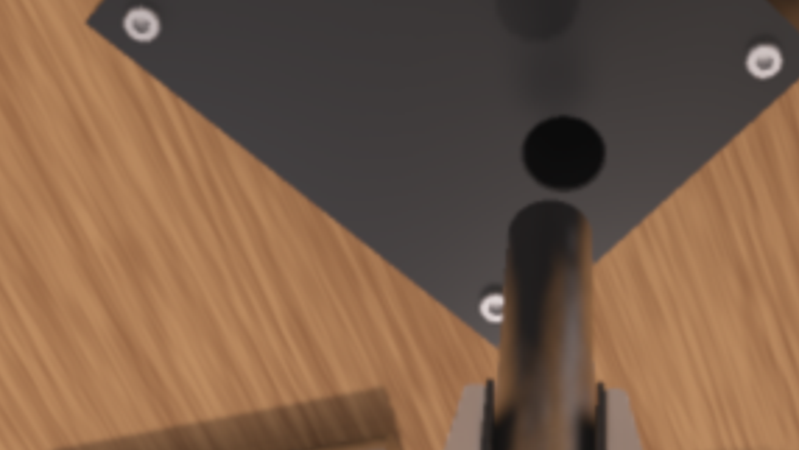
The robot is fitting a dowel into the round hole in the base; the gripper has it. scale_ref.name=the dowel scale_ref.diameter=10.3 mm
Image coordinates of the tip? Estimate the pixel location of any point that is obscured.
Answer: [549, 237]
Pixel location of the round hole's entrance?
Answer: [563, 154]
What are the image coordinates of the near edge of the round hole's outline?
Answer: [564, 117]
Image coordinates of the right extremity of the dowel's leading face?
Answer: [592, 238]
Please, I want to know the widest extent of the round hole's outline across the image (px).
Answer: 81 px
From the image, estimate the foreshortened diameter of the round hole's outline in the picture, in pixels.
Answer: 72 px
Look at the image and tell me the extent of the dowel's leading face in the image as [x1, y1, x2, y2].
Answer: [507, 199, 592, 274]
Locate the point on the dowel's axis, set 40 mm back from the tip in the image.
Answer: [544, 428]
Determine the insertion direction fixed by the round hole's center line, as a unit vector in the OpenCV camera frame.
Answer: [0.05, -0.51, 0.86]
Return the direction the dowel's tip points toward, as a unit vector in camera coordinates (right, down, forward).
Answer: [0.05, -0.51, 0.86]
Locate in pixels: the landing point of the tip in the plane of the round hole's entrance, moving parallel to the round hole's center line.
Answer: [552, 155]
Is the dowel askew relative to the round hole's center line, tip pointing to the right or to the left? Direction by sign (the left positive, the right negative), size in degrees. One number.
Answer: 0
